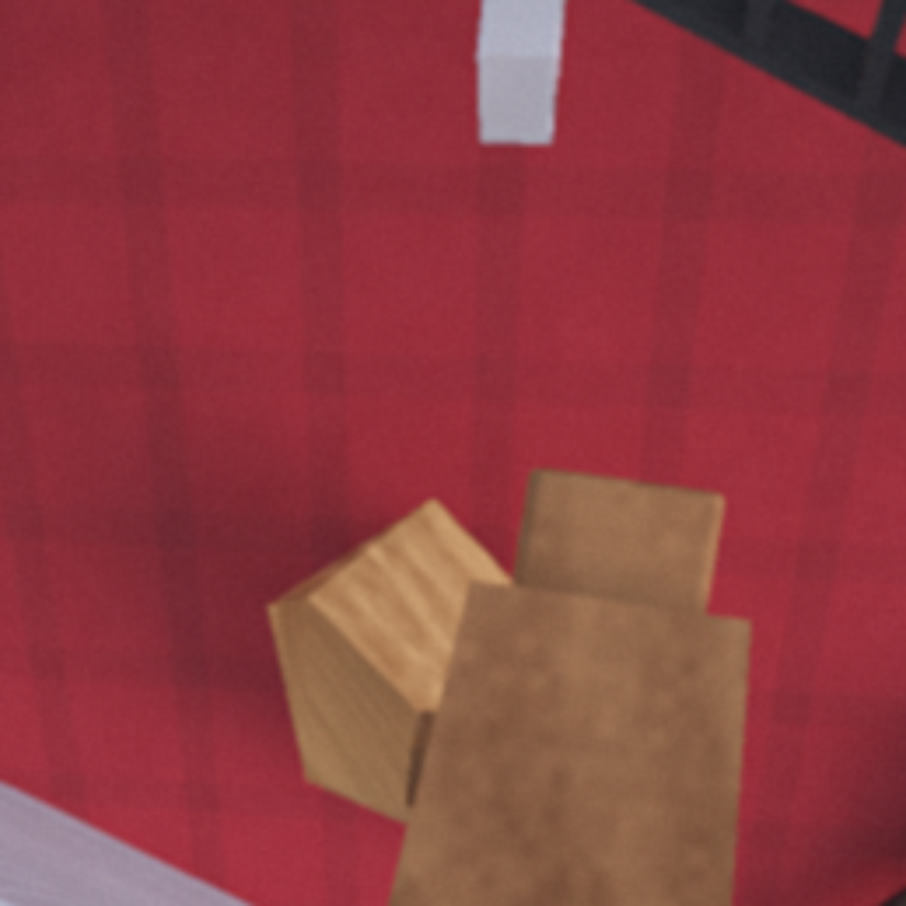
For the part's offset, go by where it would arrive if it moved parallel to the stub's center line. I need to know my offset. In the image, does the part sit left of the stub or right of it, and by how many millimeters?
Right of it, 10 mm
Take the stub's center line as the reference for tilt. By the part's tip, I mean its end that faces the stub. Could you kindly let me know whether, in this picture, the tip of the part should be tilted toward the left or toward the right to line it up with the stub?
The tip should be tilted toward the left.
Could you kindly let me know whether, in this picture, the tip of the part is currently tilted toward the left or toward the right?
The tip is tilted toward the right.
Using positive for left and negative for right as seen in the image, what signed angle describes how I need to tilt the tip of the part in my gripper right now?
4°
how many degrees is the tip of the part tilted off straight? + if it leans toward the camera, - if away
+14°
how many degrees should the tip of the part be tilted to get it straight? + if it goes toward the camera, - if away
-14°
